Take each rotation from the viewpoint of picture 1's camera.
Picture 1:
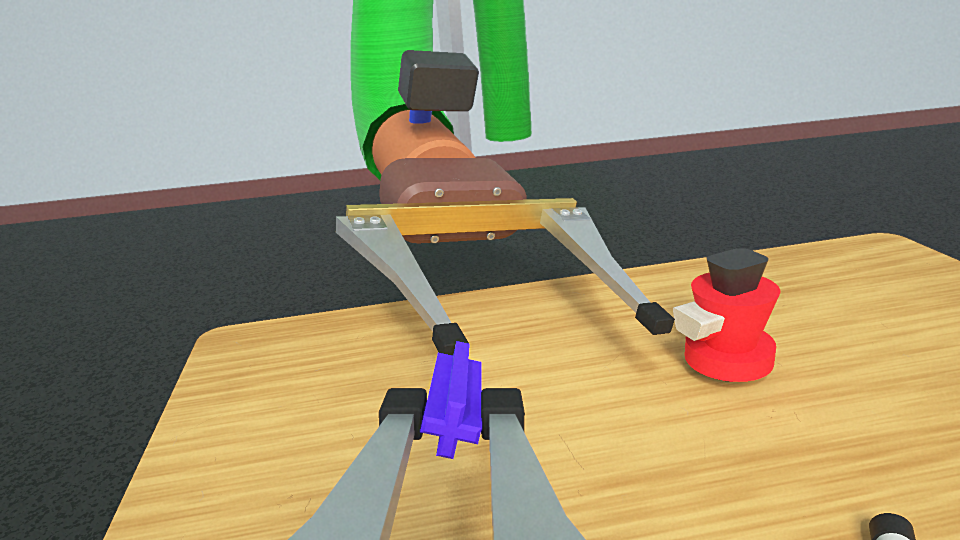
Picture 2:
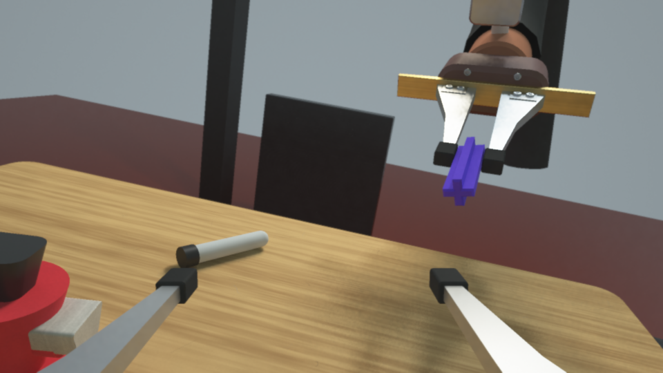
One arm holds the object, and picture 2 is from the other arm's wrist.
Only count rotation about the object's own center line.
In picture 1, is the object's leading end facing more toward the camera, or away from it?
away

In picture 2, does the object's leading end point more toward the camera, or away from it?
toward

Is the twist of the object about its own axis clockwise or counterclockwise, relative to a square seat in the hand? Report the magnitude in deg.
12.5° clockwise

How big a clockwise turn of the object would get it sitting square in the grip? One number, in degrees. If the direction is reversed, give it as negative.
-12.5
